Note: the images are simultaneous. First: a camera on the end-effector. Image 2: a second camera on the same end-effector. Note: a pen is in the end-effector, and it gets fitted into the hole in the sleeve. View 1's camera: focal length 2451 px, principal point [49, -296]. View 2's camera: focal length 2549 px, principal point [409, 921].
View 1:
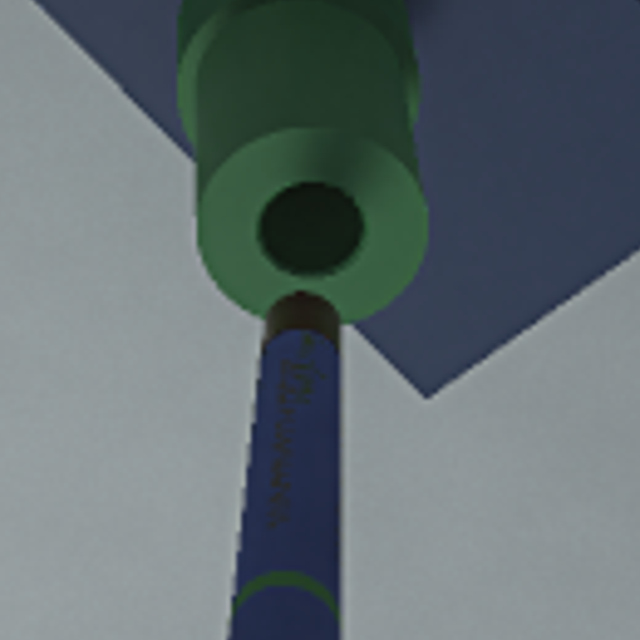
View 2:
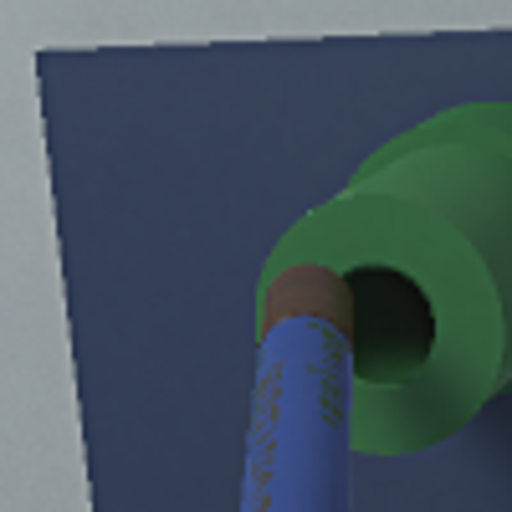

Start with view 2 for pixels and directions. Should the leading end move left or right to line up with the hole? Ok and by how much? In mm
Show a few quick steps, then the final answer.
Leading end at [309, 304], hole at [377, 327]
Gap along the axis ≈ 10.3 mm
Pushed straight in, it lands at [343, 280]
Its miss has a component of 34.0 px left
Scale that way ≈ 10.34 px/mm
Offset = 34.0 / 10.34 = 3.3 mm
Answer: Right, 3.3 mm

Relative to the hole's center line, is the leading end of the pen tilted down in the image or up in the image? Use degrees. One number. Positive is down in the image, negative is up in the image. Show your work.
Leading end at [309, 304]
30 mm back along its center line: [300, 433]
If it were straight, that would be at [194, 384]
The difference has a component of 46.0 px down in the image
At about 12.48 px/mm, that's 46.0 / 12.48 = 3.7 mm
Its rear end leans asin(3.7 / 30) = 7° that way, so its leading end points up in the image
Answer: -7

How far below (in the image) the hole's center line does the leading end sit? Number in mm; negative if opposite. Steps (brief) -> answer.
Leading end at [309, 304], hole at [377, 327]
Gap along the axis ≈ 10.3 mm
Pushed straight in, it lands at [343, 280]
Its miss has a component of 44.6 px up in the image
Scale that way ≈ 10.83 px/mm
Offset = 44.6 / 10.83 = 4.1 mm
Answer: -4.1

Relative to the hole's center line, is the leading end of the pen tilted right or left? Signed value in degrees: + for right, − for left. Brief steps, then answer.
Leading end at [309, 304]
30 mm back along its center line: [300, 433]
If it were straight, that would be at [194, 384]
The difference has a component of 99.7 px right
At about 12.0 px/mm, that's 99.7 / 12.0 = 8.3 mm
Its rear end leans asin(8.3 / 30) = 16° that way, so its leading end points left
Answer: -16
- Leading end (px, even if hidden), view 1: [303, 327]
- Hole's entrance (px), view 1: [312, 229]
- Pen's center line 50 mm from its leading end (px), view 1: [293, 505]
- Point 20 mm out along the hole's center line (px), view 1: [322, 339]
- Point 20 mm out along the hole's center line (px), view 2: [312, 378]
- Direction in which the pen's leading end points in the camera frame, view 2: [-0.01, -0.54, 0.84]
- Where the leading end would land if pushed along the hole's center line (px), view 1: [298, 271]

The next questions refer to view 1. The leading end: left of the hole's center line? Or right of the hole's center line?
Left

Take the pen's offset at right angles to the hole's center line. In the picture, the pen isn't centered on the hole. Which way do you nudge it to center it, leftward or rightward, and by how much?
Rightward, 1.8 mm
